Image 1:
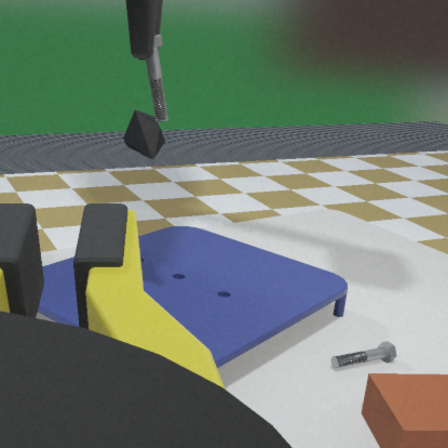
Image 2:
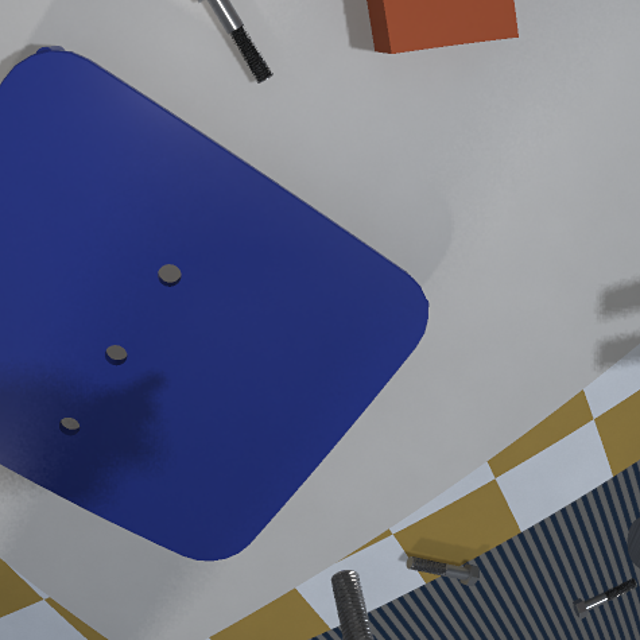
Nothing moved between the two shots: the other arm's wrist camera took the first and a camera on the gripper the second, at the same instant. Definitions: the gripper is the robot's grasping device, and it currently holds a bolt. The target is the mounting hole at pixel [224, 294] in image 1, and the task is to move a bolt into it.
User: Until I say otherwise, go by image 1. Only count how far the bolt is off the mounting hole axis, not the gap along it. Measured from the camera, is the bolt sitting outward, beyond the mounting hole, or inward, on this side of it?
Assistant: Inward
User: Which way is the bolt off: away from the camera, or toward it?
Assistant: toward
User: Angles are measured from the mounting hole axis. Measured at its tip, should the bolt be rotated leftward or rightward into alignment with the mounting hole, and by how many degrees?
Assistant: Leftward, 11°
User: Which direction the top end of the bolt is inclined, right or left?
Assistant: It is inclined to the left.
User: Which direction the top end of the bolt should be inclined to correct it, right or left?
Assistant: It should be inclined to the right.
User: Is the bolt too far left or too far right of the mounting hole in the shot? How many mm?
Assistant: Left, 29.5 mm
